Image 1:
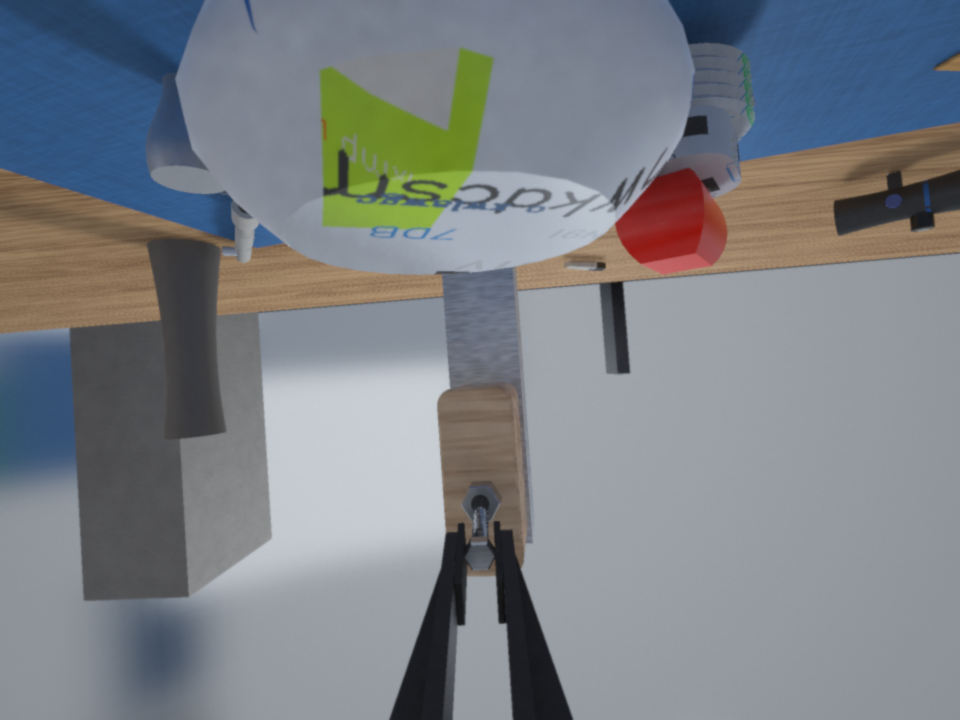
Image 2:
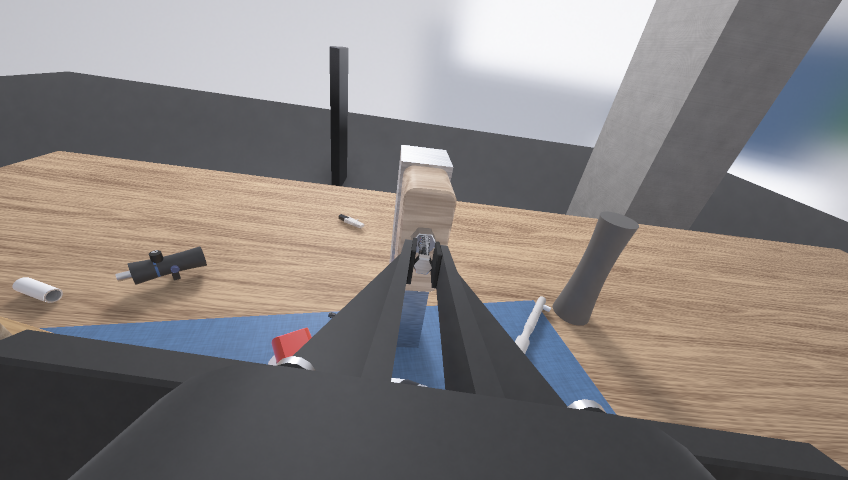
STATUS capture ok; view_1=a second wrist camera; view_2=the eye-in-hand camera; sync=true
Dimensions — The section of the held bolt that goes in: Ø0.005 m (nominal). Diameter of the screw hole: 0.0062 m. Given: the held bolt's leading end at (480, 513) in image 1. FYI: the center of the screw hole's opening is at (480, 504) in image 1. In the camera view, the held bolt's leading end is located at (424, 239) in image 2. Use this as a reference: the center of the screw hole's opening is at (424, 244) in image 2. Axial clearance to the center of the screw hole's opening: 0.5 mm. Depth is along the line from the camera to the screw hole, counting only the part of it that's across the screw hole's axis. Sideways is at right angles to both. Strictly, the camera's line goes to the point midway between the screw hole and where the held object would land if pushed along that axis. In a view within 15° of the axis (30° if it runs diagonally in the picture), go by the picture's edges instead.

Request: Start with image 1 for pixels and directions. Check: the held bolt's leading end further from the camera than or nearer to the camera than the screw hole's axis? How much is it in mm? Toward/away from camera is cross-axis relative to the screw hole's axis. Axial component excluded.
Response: 2.7 mm further

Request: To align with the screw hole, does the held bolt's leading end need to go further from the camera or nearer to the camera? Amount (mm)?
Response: 2.7 mm nearer

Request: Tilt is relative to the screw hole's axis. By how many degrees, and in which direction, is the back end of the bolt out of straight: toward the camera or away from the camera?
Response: 2.5°, away from the camera

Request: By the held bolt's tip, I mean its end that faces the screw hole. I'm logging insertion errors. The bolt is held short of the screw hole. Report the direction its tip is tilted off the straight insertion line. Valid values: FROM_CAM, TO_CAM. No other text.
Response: TO_CAM

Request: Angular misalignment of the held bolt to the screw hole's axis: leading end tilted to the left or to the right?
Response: left

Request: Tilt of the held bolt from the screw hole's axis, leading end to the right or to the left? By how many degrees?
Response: 8.8° left

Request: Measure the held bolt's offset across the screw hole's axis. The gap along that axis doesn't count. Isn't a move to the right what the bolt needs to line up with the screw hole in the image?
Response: No

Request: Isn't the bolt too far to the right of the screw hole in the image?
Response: Yes
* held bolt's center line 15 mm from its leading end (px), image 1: (480, 535)
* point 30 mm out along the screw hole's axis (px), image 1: (464, 538)
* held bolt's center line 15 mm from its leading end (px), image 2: (423, 253)
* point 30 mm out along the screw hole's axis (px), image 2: (428, 282)
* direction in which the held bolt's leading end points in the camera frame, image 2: [0.03, -0.42, 0.91]
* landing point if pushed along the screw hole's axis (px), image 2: (424, 239)
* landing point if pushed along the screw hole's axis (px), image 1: (480, 513)

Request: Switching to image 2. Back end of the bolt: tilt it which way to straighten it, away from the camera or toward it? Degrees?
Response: Away from the camera, 7.7°

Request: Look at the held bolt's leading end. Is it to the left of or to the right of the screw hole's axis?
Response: right

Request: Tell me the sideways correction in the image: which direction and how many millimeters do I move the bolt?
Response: Left, 0.7 mm
